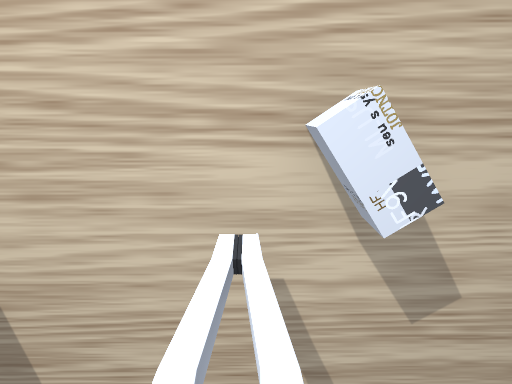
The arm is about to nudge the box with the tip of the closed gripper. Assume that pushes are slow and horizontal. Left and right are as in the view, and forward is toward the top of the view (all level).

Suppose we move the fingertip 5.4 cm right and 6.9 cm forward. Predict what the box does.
It slides, and turns clockwise by about 45° (seen from above).
